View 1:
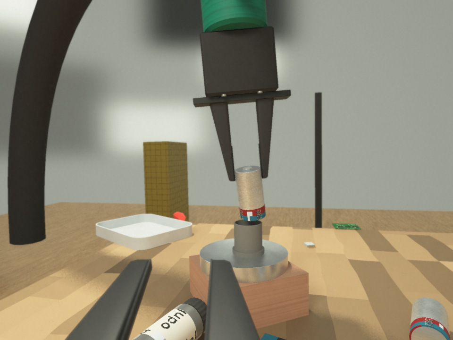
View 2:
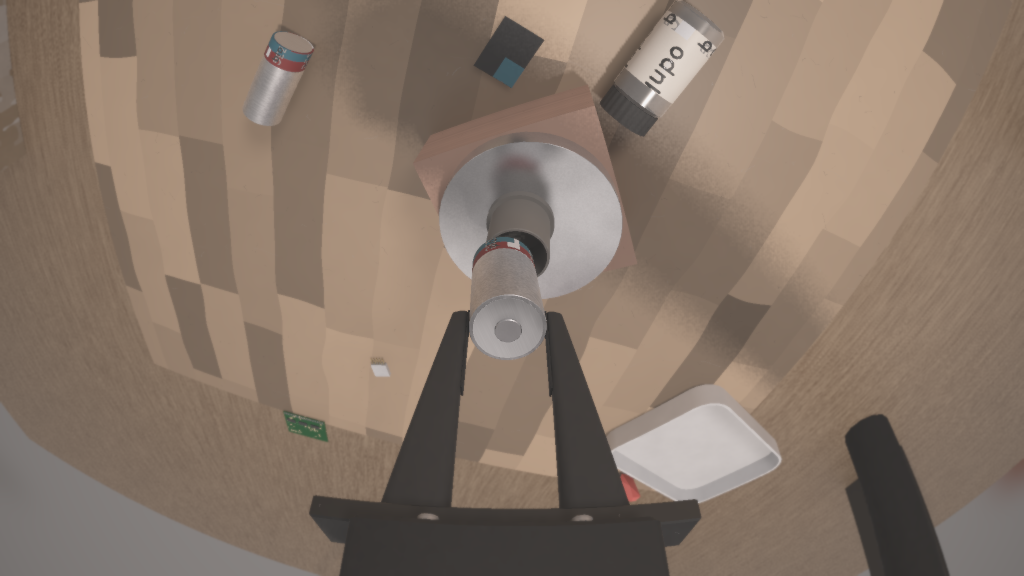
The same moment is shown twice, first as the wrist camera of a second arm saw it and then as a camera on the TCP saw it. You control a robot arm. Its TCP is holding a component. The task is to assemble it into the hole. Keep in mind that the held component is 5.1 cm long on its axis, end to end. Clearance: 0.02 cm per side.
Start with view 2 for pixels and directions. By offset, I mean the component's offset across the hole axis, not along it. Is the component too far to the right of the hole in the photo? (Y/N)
N
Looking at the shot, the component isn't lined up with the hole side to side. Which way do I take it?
Right
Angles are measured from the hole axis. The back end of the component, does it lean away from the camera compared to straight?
No
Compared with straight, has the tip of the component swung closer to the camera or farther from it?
farther
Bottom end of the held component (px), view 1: (253, 215)
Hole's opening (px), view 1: (247, 222)
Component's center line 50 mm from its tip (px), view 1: (247, 168)
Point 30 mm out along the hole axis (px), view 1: (247, 193)
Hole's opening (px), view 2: (516, 257)
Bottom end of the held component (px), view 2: (503, 265)
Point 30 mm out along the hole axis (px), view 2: (511, 301)
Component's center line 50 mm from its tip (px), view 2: (508, 329)
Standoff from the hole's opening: 6.6 mm
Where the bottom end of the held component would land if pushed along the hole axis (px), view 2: (504, 256)
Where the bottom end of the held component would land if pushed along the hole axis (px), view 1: (253, 222)
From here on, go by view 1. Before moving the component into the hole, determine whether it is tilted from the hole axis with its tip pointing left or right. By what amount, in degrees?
Right, 6°
